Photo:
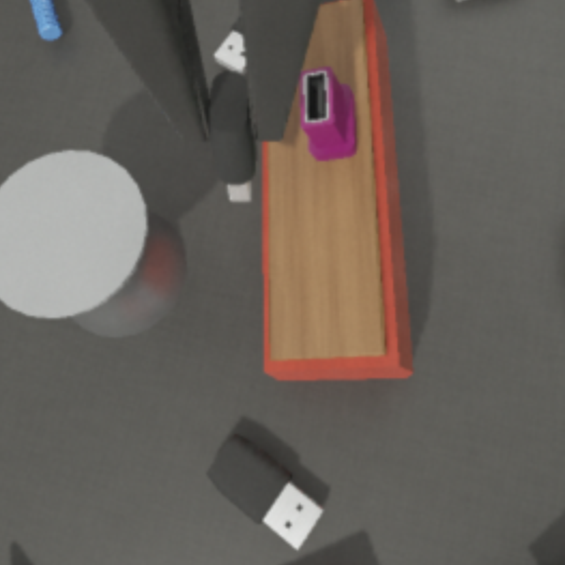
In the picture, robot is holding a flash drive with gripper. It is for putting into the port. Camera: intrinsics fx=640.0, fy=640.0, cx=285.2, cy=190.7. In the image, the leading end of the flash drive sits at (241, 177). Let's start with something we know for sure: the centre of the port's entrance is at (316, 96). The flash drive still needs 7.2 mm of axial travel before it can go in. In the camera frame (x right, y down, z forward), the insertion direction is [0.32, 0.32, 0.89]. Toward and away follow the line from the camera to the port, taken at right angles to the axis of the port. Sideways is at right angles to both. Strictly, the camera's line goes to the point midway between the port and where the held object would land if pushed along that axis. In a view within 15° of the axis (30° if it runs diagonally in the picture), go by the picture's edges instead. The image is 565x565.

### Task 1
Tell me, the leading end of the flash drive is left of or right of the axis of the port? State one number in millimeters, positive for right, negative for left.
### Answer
-25.9
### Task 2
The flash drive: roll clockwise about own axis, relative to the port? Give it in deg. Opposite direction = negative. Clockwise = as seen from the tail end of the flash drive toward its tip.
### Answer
0
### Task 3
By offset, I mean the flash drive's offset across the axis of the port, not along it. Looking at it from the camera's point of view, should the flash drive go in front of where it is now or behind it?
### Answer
behind
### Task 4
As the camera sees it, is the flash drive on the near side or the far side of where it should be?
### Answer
the near side
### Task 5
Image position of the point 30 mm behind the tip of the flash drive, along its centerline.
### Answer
(230, 107)
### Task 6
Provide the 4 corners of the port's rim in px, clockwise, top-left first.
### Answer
(305, 76), (325, 72), (327, 118), (306, 121)
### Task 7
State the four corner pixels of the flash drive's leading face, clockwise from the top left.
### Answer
(232, 154), (251, 154), (250, 201), (230, 201)
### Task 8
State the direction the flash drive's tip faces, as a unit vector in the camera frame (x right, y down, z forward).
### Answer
[0.01, 0.42, 0.91]
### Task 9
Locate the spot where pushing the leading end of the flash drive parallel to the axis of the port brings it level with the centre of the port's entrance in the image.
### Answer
(252, 187)
